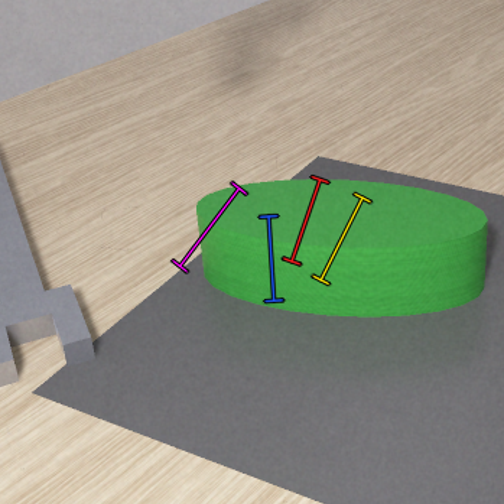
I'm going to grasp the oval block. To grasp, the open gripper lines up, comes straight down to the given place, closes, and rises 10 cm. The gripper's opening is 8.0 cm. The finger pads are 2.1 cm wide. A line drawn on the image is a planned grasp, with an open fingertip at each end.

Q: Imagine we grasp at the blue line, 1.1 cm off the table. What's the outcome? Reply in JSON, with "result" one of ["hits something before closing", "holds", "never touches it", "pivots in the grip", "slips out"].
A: {"result": "holds"}
